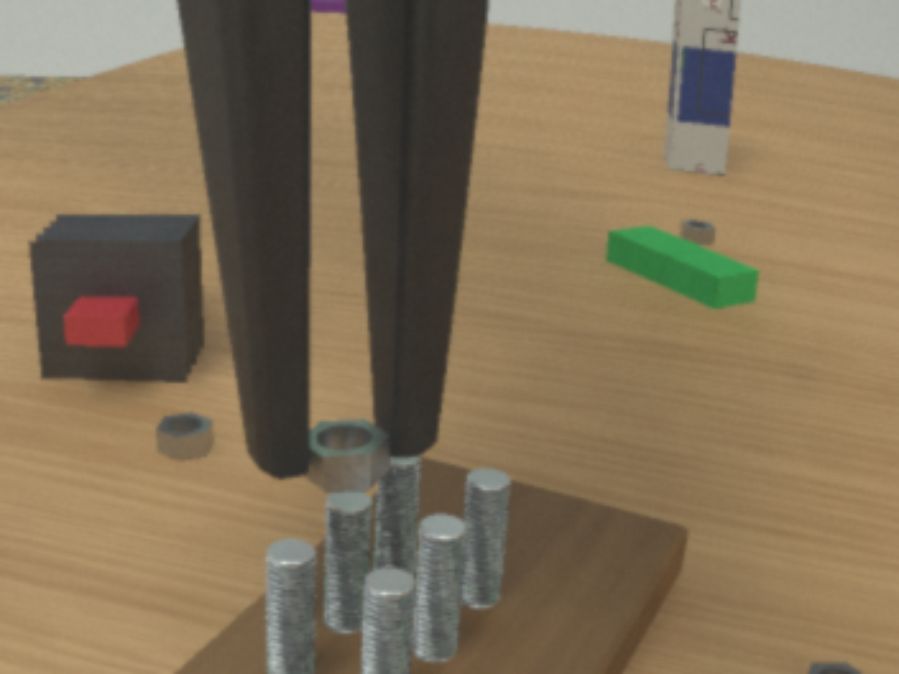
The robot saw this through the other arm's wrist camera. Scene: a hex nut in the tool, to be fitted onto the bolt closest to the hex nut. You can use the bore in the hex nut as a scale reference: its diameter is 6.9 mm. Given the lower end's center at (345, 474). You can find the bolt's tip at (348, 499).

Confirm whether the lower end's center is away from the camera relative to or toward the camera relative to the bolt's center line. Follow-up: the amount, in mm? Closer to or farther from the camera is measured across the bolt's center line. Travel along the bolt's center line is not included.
Toward, 2 mm

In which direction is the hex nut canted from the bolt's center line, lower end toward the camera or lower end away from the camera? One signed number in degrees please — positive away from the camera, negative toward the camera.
1
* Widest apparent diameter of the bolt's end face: 45 px
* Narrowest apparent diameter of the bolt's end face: 22 px
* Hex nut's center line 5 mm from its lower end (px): (344, 438)
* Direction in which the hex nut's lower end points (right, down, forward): [0.07, 0.84, 0.54]
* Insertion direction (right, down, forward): [0.02, 0.85, 0.53]
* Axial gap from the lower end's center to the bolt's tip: 5 mm
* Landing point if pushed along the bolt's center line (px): (345, 508)
